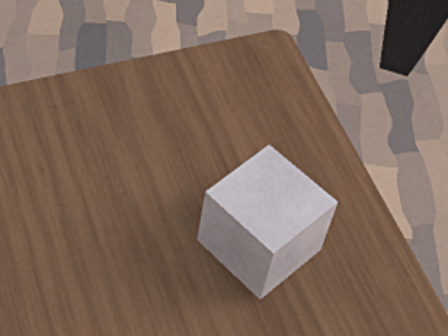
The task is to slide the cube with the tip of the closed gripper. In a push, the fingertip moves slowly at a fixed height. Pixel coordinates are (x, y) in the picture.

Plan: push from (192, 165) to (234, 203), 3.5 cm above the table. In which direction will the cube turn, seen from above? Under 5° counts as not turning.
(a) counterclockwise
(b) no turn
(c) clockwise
a
